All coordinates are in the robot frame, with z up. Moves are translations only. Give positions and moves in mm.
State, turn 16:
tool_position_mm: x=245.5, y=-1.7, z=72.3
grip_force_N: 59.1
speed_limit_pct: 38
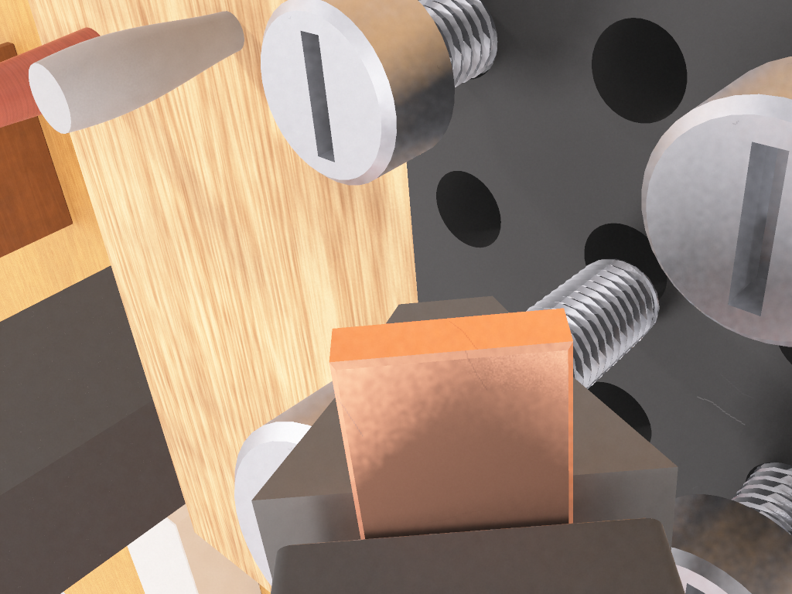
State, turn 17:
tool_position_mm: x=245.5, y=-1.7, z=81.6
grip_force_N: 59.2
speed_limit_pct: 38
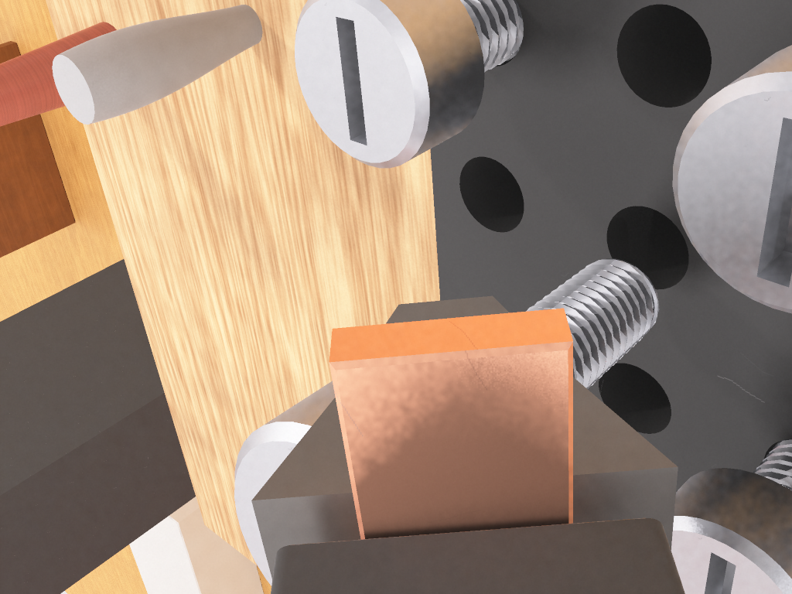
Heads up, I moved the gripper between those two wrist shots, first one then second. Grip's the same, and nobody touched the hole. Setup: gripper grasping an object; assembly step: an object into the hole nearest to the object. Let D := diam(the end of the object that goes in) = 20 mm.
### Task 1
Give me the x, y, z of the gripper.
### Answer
x=245.5, y=-1.7, z=81.6
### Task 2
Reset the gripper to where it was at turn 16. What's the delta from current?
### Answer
x=0.0, y=0.0, z=-9.3
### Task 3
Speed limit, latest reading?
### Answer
38%
